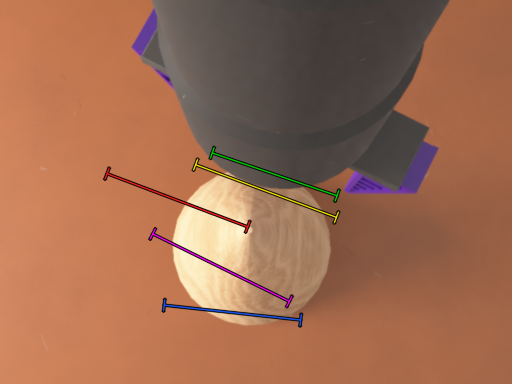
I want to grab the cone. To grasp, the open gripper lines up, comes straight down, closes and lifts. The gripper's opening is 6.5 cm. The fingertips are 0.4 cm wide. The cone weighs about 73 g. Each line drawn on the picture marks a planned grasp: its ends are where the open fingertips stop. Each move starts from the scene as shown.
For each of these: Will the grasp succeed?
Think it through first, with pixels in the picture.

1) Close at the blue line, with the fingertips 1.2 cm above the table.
Open fingertips: (164, 305) and (300, 320)
Way in: clear.
The fingers overlap it by 0.3 cm from their tips.
They only catch its edge, so the first finger pushes it aside.
Answer: No.

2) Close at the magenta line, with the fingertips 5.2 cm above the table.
Open fingertips: (152, 233) and (289, 301)
Way in: clear.
Between the pads: nothing. They close 0.3 cm to the side of it.
Answer: No.
